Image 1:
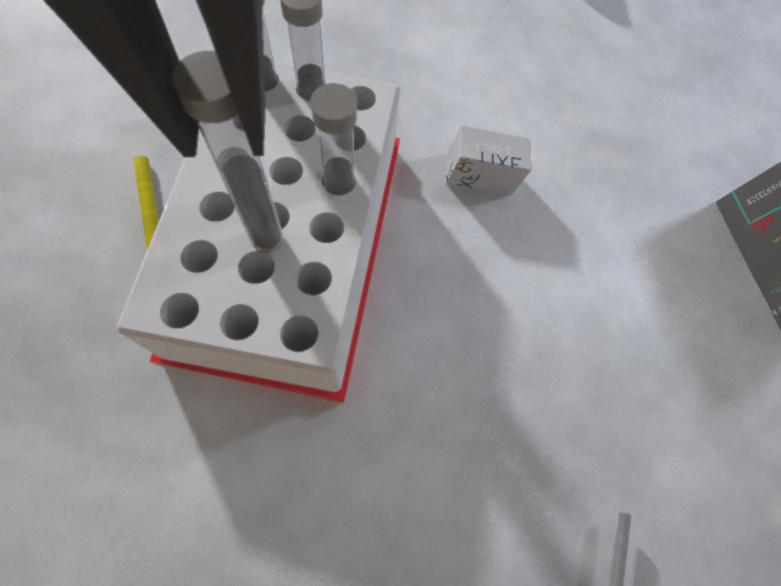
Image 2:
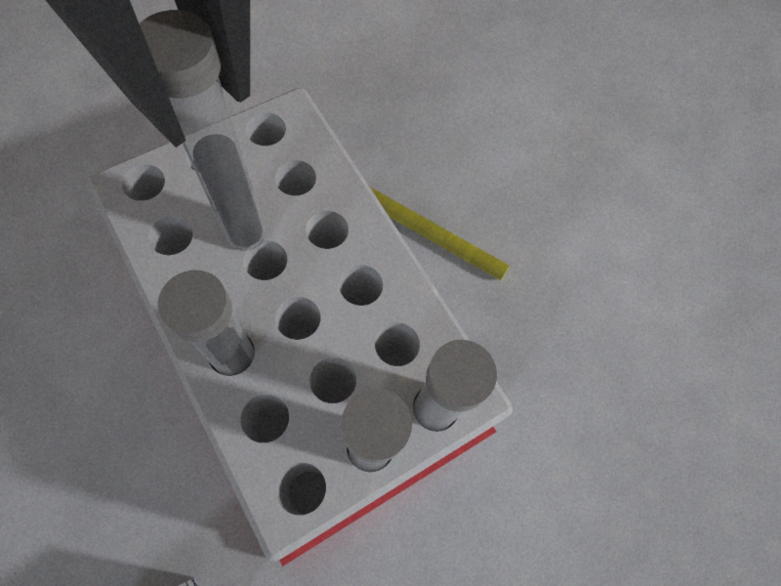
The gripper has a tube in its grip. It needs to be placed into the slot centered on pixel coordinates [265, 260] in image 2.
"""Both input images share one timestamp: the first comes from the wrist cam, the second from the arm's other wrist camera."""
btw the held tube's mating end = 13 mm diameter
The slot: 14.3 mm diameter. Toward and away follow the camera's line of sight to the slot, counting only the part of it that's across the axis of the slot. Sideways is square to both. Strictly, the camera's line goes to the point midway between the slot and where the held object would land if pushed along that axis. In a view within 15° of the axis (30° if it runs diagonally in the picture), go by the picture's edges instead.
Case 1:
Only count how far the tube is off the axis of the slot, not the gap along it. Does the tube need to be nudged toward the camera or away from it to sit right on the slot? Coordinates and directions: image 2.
Toward it
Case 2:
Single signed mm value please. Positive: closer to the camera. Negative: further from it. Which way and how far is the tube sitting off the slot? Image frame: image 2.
-10.5
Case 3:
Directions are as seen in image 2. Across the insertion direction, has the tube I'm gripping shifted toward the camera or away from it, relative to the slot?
It has shifted away from the camera.
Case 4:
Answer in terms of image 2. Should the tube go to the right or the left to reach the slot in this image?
The right
